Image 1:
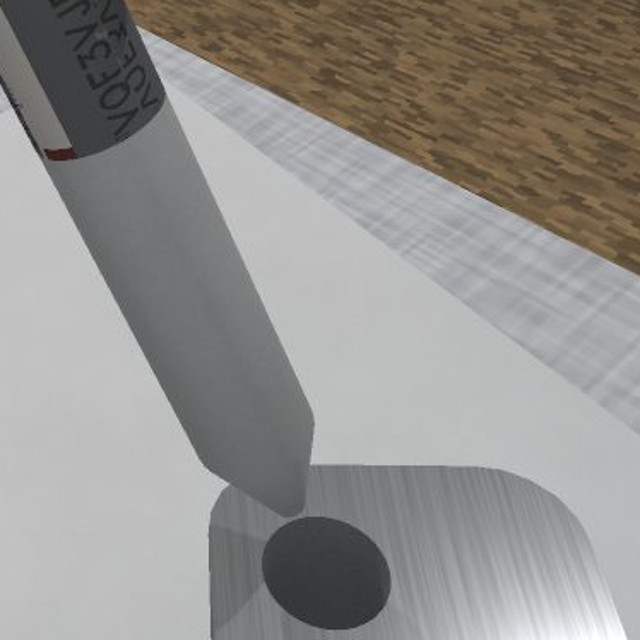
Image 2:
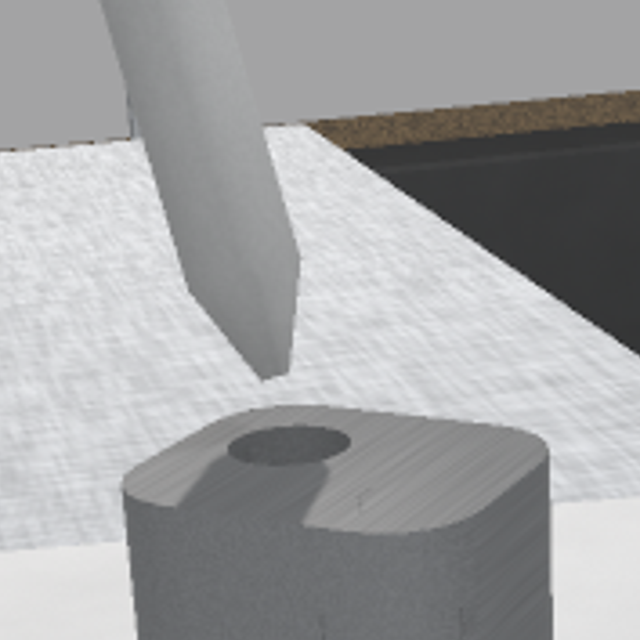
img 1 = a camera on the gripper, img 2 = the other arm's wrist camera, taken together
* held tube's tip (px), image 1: (290, 505)
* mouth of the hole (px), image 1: (325, 570)
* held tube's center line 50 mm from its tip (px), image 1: (123, 168)
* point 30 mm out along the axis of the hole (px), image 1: (339, 405)
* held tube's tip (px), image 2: (275, 377)
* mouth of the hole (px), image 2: (289, 445)
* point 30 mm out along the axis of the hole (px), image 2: (270, 188)
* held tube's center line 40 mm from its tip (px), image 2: (174, 41)
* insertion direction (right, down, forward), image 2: [0.04, 0.91, 0.40]
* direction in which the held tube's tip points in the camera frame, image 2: [0.28, 0.95, 0.13]
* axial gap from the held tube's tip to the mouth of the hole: 6.7 mm
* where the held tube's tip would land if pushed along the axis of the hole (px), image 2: (279, 431)
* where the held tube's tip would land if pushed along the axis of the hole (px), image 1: (288, 538)
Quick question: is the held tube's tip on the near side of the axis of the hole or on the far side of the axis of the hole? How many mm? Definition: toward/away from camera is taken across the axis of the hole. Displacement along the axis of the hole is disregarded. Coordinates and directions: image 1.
far side, 3.4 mm
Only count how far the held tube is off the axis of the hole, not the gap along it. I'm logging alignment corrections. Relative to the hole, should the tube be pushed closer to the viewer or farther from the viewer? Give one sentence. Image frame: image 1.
It should be pushed closer to the viewer.
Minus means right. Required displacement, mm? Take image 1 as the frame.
-4.4 mm
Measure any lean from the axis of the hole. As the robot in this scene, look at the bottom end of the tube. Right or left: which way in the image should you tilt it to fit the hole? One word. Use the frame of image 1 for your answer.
left
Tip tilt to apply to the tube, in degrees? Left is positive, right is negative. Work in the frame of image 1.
+21°
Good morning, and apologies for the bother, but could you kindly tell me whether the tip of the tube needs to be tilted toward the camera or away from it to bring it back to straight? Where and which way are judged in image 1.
Away
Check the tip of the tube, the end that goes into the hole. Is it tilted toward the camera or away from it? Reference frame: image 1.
Toward the camera
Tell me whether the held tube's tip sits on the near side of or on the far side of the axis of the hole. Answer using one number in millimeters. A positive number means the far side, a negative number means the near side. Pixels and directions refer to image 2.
5.5
